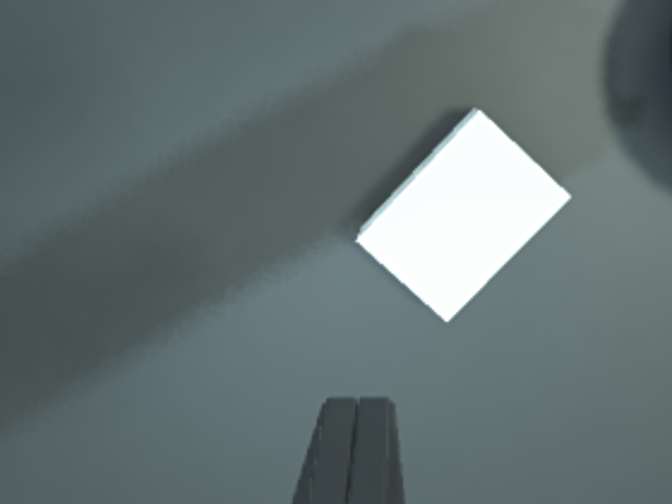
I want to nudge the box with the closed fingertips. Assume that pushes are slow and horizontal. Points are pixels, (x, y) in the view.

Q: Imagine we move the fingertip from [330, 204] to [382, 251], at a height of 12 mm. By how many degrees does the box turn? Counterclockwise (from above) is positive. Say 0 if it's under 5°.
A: 24
